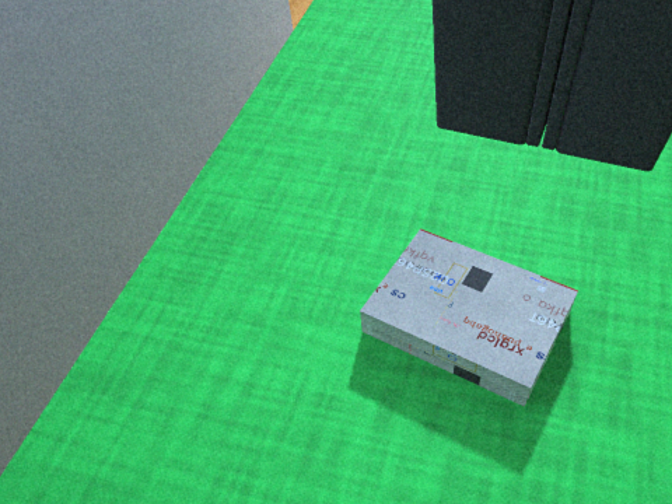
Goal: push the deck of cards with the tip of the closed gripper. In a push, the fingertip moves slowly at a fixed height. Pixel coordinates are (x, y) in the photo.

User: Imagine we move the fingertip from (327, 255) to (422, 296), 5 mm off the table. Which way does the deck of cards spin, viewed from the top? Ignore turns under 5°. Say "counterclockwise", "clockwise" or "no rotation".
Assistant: no rotation
